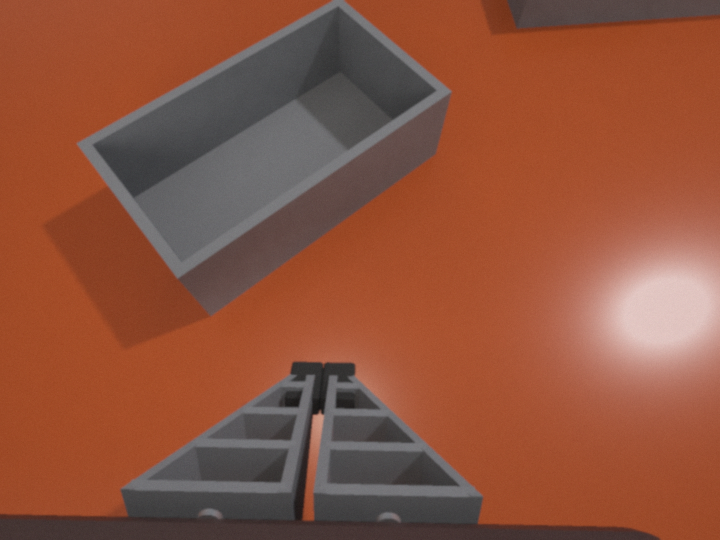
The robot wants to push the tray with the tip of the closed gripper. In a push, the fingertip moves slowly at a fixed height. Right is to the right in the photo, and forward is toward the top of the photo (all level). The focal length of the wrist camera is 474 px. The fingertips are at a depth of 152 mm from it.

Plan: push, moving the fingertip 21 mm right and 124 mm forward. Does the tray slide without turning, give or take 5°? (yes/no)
no

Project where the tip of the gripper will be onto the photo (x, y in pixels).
(381, 80)

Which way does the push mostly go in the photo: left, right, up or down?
up

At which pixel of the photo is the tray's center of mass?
(279, 156)

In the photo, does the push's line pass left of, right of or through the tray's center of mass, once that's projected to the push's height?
Right of it
